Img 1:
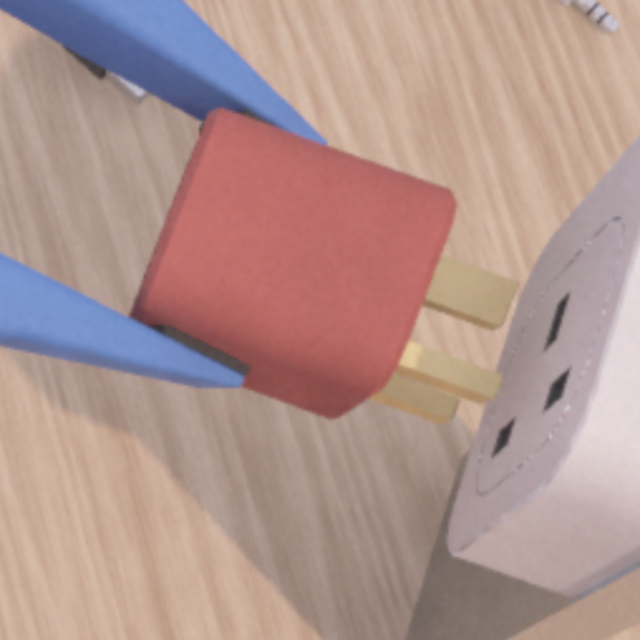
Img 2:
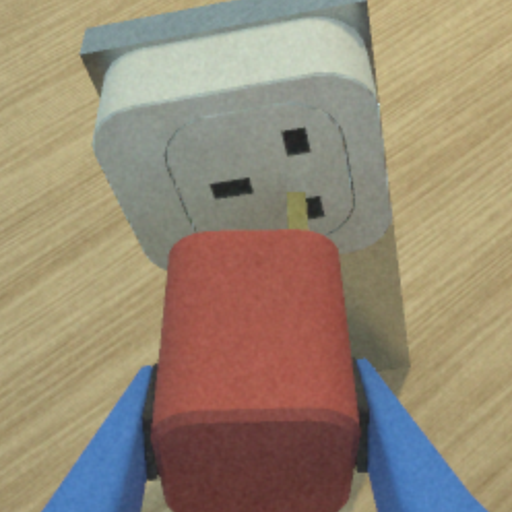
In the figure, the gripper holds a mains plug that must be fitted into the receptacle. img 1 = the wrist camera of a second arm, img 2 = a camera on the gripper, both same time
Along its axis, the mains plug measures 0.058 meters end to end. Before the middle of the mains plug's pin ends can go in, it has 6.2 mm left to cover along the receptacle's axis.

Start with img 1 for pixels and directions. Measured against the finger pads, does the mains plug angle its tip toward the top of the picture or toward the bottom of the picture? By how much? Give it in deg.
1° down
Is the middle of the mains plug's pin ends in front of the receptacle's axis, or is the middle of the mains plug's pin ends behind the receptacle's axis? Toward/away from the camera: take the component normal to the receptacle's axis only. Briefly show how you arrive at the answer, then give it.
Img 1: tip at (492, 349), receptacle at (544, 362)
Img 2: tip at (254, 234), receptacle at (263, 183)
Let g be the gap along the axis, d the offset away from img 1's camera, and s the offset downward in img 1
s ≈ 0.7 mm
In img 1 it looks 8.5 mm out along the axis: 0.97 g + 0.22 d = 8.5
In img 2 it looks 11.9 mm out along the axis: 0.72 g + 0.66 d + 0.22 s = 11.9
Solving: g = 6.3 mm, d = 10.9 mm
Answer: behind
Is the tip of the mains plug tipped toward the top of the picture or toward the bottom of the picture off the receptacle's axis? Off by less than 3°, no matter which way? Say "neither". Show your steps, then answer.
Tip at (492, 349)
50 mm back along its center line: (208, 246)
If it were straight, that would be at (205, 252)
The difference has a component of 6.5 px toward the top of the picture
At about 6.1 px/mm, that's 6.5 / 6.1 = 1.1 mm
Its tail end leans asin(1.1 / 50) = 1° that way, so its tip points toward the bottom of the picture
Answer: neither
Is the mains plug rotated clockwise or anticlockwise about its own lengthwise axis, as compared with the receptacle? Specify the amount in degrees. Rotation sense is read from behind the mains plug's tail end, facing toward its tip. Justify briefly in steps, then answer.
Across its tip, its midline runs from (468, 413) to (516, 285)
Matched to the receptacle, that would run from (472, 410) to (511, 289)
So it's rolled about 11° clockwise
Answer: 11° clockwise
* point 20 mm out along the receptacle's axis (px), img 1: (423, 321)
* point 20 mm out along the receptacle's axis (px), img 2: (266, 251)
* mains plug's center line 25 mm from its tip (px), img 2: (255, 322)
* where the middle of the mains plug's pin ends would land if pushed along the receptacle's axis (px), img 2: (253, 214)
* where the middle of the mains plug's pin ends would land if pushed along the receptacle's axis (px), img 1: (528, 361)
